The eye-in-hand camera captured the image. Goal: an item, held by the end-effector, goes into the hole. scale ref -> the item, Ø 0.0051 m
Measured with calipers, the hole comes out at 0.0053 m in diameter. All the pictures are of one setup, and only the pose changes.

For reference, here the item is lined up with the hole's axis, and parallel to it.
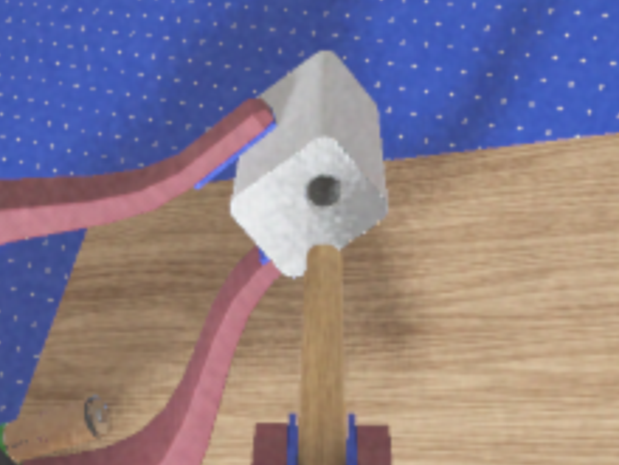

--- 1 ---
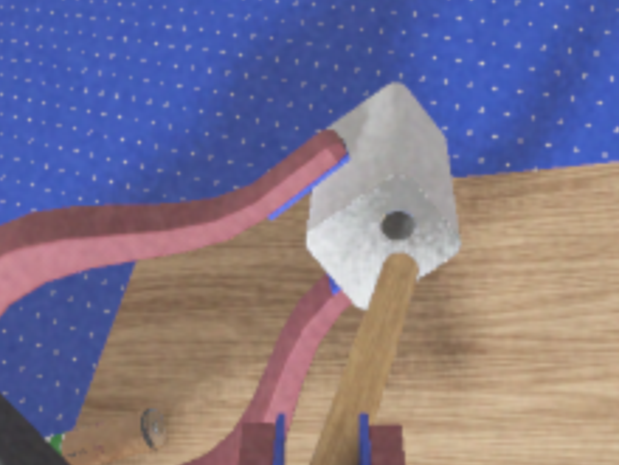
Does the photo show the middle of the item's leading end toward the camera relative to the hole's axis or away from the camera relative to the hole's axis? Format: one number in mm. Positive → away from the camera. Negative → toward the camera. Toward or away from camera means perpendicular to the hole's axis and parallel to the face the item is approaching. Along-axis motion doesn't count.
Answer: -5.7
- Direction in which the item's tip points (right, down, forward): [0.20, -0.33, 0.92]

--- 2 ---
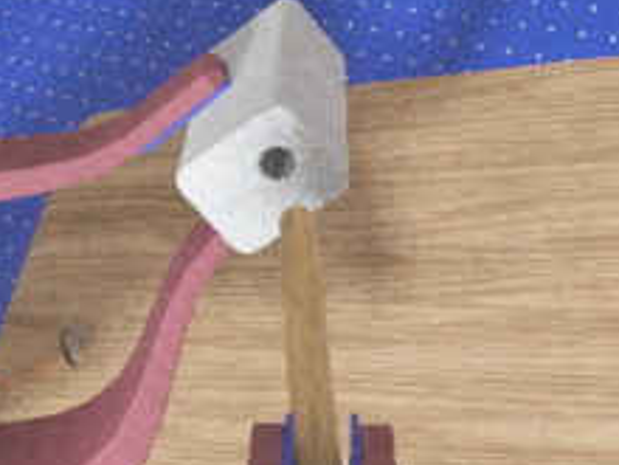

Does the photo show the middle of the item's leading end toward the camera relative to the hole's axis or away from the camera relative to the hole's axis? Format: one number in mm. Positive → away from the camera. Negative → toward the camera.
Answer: +2.7
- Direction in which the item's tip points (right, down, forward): [-0.06, -0.48, 0.88]

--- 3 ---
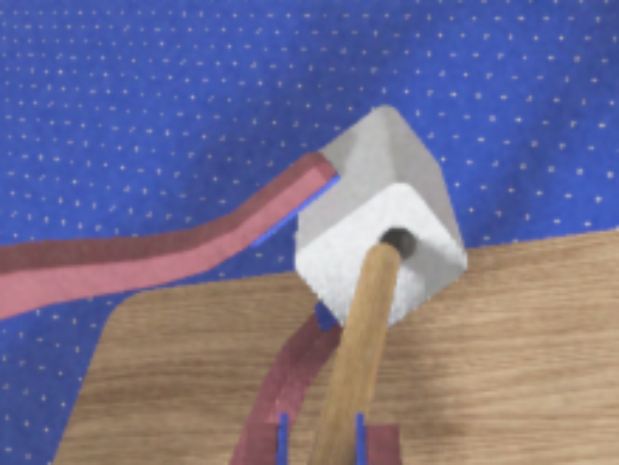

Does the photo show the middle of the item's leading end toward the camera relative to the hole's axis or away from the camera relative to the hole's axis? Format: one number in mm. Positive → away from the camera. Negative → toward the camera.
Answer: -0.4
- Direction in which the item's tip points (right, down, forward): [0.16, -0.36, 0.92]

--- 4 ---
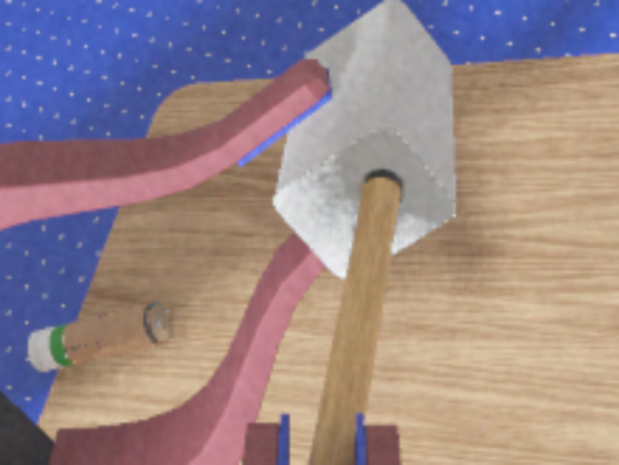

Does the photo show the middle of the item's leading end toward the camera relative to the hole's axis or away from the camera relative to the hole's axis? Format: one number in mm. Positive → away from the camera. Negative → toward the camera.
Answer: 0.0
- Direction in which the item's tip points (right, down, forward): [0.15, -0.57, 0.80]

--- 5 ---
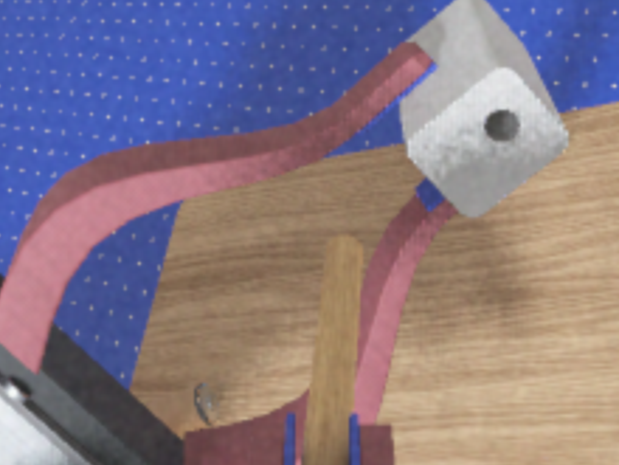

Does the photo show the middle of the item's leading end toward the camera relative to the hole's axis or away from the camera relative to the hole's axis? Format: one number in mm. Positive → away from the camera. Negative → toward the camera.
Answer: +5.5
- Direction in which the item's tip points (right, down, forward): [0.06, -0.38, 0.92]
